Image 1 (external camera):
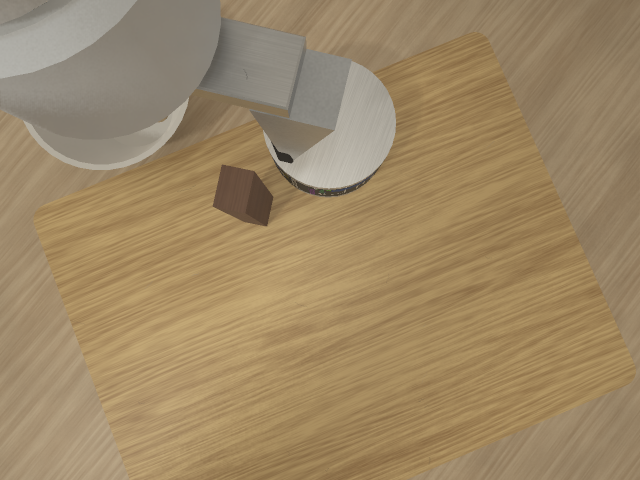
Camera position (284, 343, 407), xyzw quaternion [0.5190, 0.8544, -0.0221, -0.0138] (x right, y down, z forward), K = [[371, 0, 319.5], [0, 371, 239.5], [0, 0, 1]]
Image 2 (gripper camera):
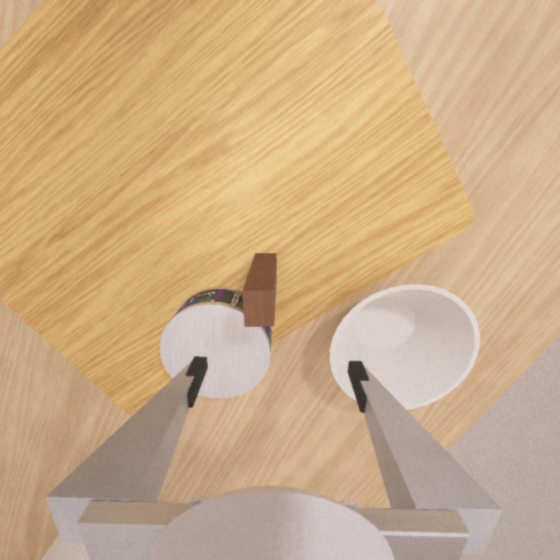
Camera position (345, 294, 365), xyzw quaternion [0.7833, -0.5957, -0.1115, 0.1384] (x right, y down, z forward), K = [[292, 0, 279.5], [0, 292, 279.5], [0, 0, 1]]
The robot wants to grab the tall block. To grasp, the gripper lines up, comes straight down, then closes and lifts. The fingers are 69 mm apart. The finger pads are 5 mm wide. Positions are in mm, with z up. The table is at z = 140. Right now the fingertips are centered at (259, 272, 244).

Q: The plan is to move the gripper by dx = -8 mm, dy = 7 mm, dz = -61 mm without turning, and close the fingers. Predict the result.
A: The fingers miss it, and close on air.

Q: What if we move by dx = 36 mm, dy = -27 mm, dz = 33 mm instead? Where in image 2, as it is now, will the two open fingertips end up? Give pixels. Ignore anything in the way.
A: (278, 353) and (472, 358)

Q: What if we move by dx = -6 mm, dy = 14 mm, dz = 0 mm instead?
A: (177, 365) and (316, 369)
